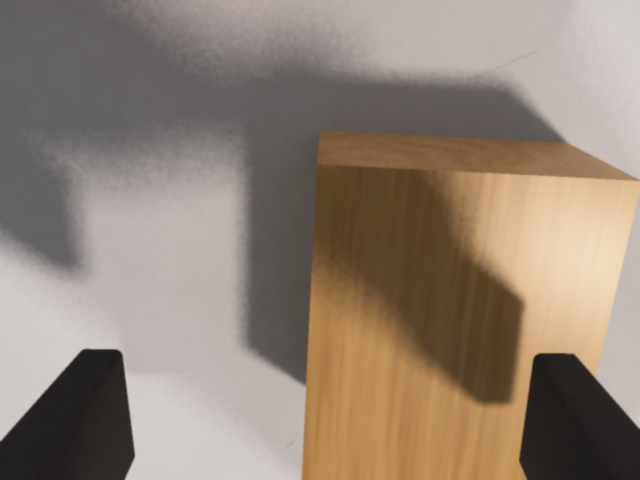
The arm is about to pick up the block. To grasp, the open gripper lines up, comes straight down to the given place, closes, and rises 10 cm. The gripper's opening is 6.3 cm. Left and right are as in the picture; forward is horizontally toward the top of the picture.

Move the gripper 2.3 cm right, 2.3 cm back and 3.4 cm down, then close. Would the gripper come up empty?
No.

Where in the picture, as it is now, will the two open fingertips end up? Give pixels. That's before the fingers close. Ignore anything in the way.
[286, 402] and [568, 405]

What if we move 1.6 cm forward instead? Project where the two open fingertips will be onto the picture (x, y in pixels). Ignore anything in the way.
[117, 317] and [538, 320]

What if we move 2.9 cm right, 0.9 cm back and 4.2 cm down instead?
[315, 330] and [593, 332]

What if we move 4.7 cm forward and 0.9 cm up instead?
[64, 118] and [594, 120]

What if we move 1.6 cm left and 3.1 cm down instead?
[96, 317] and [399, 319]
